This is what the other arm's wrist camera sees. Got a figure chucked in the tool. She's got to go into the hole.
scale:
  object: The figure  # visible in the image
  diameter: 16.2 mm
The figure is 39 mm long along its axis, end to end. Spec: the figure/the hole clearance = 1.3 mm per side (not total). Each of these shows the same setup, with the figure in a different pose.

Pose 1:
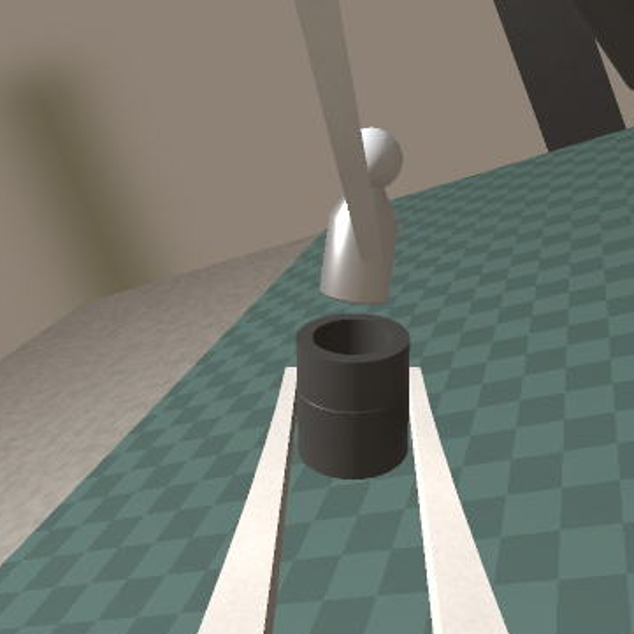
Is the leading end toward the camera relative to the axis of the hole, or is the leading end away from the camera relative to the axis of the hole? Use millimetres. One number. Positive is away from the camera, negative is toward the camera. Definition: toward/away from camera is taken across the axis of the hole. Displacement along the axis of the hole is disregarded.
1.8
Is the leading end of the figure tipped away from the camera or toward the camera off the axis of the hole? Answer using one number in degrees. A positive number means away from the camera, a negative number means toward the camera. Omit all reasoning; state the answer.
-8
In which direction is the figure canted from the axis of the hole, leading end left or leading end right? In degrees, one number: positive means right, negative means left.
-7
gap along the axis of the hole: 9.1 mm

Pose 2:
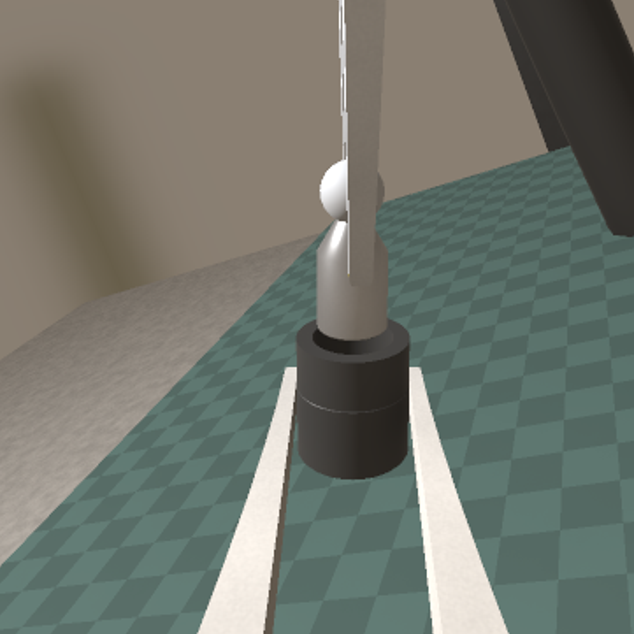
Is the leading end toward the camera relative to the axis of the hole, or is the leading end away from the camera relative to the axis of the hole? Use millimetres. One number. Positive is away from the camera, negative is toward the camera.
0.0
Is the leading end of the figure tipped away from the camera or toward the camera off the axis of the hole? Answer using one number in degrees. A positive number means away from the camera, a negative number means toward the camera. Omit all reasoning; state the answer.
0
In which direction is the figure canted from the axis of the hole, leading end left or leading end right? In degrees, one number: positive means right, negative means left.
0
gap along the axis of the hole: 2.4 mm

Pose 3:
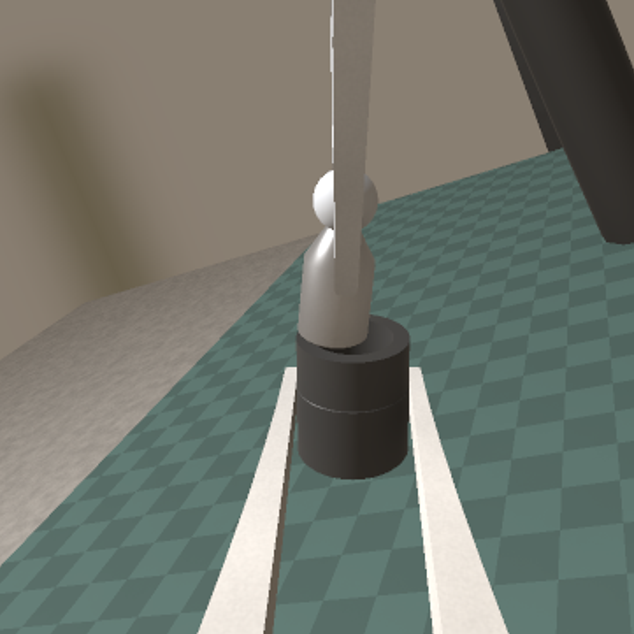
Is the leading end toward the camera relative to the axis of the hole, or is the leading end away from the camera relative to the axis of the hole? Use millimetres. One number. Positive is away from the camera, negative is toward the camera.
0.1
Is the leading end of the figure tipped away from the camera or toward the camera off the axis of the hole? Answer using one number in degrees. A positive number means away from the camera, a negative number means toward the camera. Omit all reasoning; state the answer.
4
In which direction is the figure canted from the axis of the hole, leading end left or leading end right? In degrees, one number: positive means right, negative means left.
-6
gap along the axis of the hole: 1.0 mm

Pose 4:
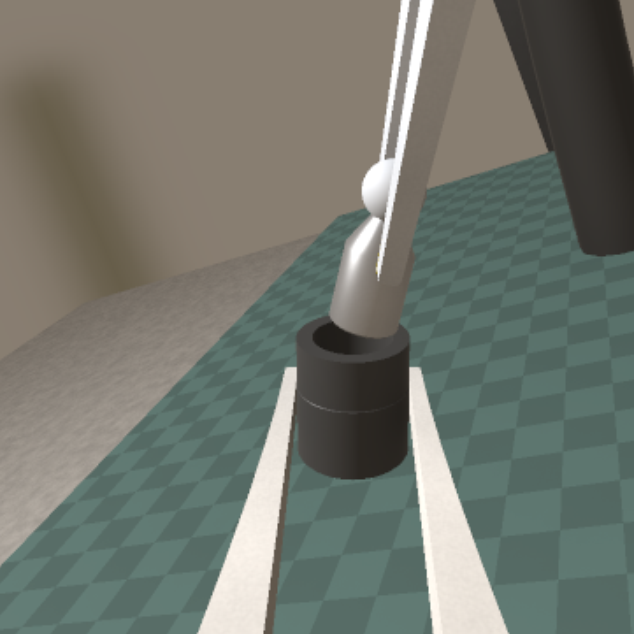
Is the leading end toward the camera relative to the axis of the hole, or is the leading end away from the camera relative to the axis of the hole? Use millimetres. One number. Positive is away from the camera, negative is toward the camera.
0.0
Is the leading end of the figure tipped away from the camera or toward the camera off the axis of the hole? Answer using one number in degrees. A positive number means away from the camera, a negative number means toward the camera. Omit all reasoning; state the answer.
1
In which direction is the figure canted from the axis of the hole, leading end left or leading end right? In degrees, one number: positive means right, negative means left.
-12
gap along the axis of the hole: 3.4 mm
